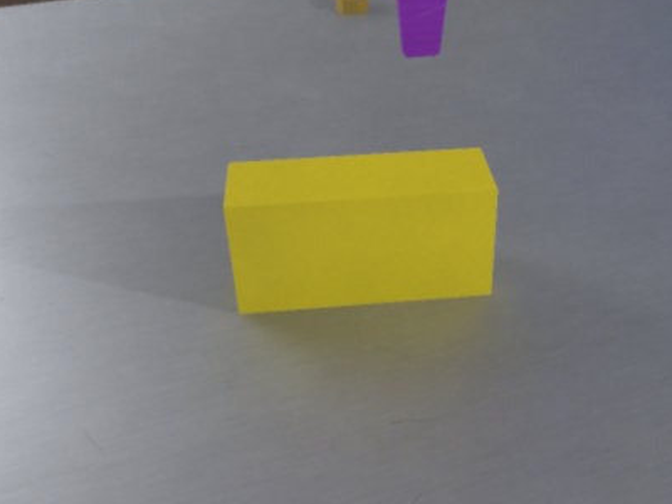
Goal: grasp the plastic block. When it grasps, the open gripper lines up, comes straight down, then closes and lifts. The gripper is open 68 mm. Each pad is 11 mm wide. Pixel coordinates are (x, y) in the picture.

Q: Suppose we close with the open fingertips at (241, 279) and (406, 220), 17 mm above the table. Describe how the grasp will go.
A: A finger hits the plastic block on the way in.
